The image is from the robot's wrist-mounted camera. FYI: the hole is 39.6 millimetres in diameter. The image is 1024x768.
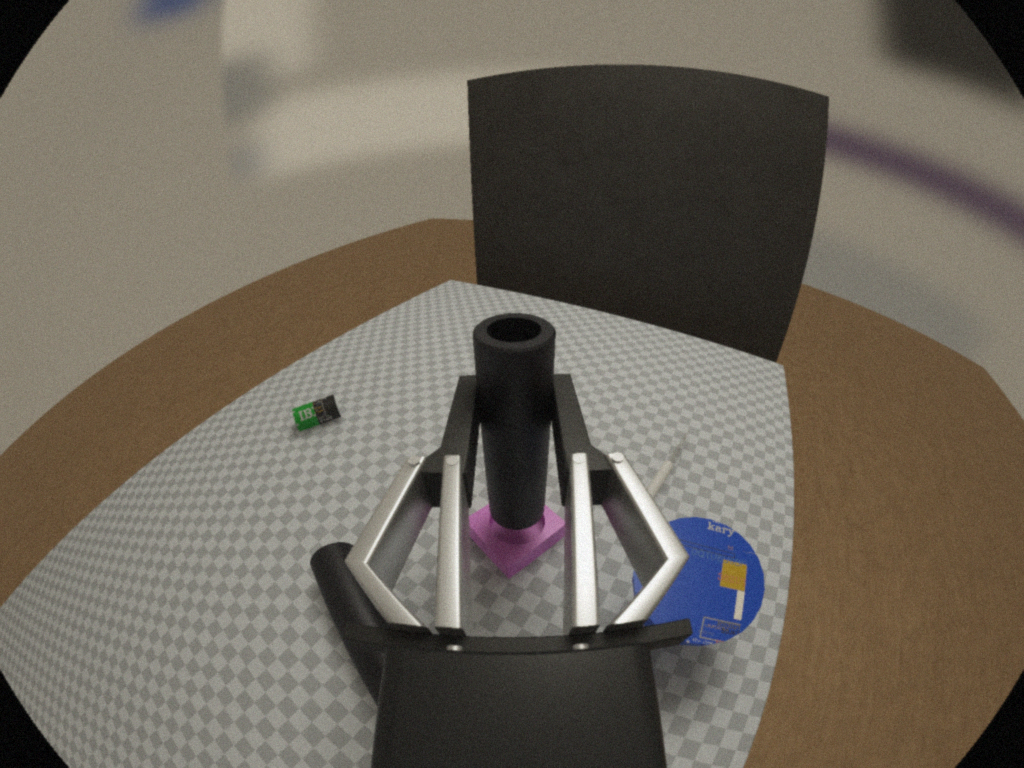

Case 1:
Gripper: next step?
It's lined up and straight, so slide it straight in.
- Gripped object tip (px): (516, 506)
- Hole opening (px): (517, 520)
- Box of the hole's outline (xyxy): [489, 498, 544, 544]
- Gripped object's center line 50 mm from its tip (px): (516, 456)
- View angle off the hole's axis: 33°
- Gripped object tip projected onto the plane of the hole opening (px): (517, 520)
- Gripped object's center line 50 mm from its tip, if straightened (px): (516, 456)
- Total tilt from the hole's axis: 0°
